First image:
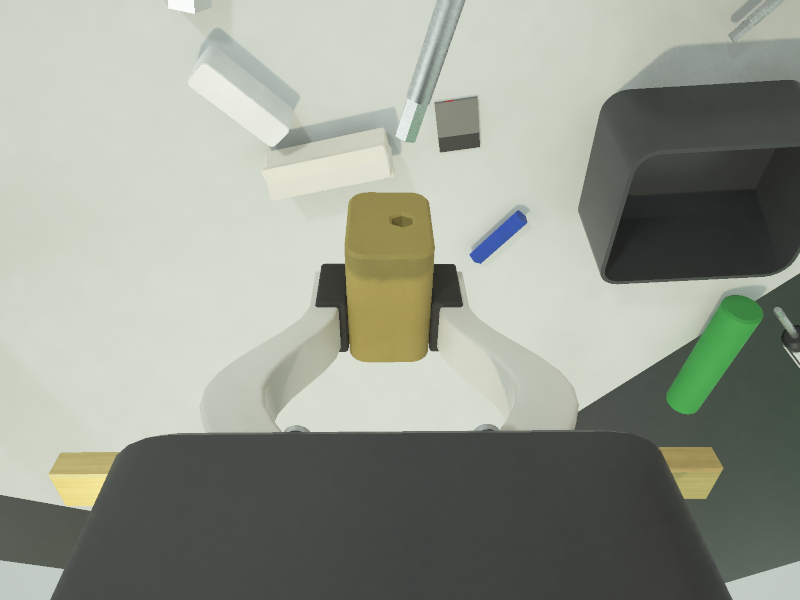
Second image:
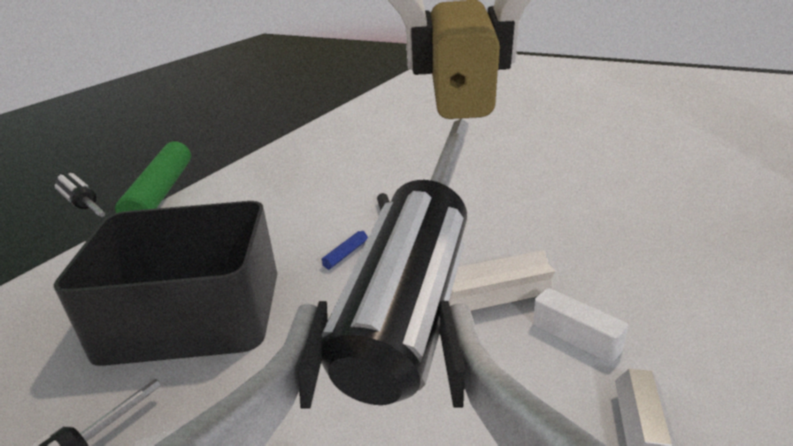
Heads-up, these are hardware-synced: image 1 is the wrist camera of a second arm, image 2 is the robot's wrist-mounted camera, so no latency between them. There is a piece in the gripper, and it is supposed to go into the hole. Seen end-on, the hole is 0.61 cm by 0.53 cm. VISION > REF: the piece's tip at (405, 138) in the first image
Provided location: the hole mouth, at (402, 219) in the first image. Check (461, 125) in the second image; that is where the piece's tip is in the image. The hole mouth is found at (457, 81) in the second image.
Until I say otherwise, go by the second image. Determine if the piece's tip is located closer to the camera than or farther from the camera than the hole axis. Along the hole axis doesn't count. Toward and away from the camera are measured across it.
farther
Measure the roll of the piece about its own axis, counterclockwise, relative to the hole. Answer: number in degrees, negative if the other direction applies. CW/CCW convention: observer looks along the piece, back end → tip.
-5
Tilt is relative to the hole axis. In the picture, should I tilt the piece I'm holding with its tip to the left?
Yes
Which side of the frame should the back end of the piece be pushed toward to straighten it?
Right
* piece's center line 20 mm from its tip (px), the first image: (432, 56)
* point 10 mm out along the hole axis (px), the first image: (403, 184)
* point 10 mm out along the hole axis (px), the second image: (460, 94)
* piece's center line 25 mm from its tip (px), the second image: (446, 165)
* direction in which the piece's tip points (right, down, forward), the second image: [0.27, -0.62, 0.73]
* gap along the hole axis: 19 mm
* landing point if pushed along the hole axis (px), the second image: (456, 99)
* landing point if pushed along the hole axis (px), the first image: (403, 206)
